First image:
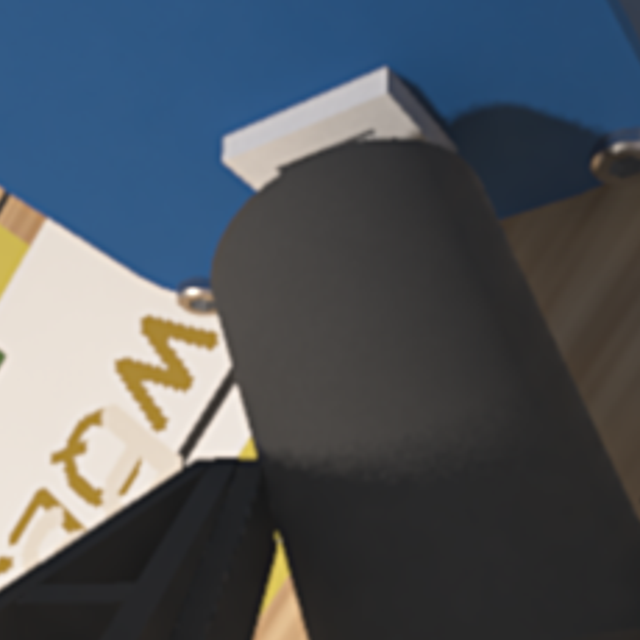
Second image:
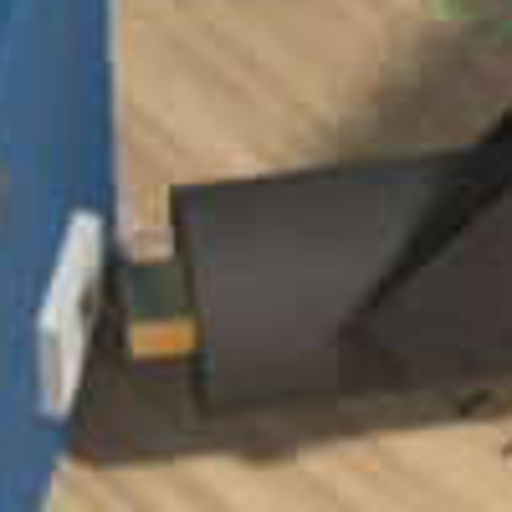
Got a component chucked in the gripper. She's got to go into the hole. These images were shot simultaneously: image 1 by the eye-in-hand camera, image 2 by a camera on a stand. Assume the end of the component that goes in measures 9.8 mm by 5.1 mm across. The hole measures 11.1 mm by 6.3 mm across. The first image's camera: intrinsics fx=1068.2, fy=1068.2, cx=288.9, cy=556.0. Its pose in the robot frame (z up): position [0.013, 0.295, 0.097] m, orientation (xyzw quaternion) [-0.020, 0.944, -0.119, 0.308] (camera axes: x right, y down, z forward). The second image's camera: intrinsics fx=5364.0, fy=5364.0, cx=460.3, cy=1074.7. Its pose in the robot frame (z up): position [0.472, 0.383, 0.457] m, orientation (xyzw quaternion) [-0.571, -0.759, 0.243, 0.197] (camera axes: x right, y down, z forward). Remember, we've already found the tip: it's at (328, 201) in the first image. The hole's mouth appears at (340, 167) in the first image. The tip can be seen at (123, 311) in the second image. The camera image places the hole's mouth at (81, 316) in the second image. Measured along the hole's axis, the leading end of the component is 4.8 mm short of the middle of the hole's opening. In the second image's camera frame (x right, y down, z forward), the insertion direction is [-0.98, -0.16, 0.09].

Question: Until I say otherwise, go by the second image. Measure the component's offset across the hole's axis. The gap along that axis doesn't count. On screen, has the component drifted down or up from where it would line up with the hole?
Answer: Up
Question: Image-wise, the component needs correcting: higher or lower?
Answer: Lower
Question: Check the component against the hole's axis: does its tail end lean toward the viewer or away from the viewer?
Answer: Away
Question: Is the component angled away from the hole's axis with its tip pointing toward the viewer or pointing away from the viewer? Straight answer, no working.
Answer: Toward
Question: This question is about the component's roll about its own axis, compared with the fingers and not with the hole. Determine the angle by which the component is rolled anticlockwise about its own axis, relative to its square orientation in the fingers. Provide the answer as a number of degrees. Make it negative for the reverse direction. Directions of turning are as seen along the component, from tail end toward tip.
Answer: 28
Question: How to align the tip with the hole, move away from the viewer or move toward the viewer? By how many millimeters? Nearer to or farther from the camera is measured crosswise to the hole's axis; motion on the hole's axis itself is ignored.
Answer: Away, 1.3 mm
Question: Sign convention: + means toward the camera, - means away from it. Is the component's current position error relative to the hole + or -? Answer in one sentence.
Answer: The error is +.
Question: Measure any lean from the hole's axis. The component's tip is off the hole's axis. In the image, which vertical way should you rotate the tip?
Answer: Up
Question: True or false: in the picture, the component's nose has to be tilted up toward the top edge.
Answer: True
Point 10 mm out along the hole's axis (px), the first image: (337, 258)
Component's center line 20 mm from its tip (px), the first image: (388, 362)
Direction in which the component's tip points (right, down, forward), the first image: [-0.24, -0.85, 0.47]
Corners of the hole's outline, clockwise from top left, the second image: (92, 261), (94, 301), (71, 371), (69, 331)
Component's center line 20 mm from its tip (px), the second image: (299, 287)
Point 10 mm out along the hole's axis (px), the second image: (168, 329)
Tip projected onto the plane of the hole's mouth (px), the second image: (81, 304)
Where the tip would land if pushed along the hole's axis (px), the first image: (330, 157)
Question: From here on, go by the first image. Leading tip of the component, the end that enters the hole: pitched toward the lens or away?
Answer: Away
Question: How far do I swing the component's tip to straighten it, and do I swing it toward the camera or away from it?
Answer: 13°, toward the camera
